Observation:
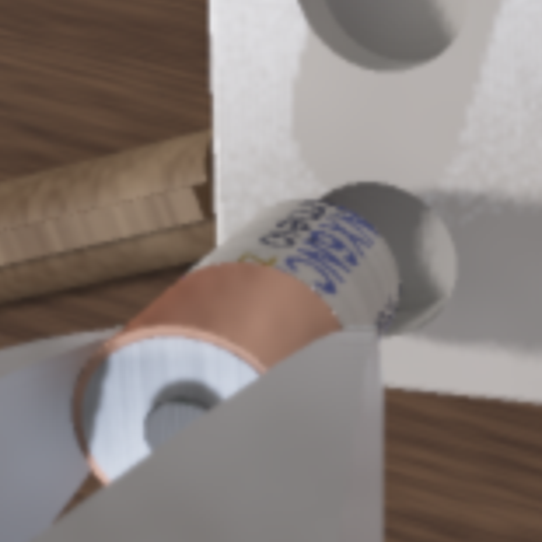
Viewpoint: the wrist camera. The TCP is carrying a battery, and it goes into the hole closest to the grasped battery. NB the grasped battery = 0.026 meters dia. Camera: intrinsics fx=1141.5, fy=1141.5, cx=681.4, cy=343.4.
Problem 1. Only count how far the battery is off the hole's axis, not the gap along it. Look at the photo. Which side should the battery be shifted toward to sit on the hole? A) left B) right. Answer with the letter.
B
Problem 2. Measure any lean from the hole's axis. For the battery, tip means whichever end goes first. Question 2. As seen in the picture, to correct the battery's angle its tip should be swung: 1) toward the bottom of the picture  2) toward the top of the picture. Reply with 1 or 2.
1
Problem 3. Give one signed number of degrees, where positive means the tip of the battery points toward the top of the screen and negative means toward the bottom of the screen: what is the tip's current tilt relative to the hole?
2
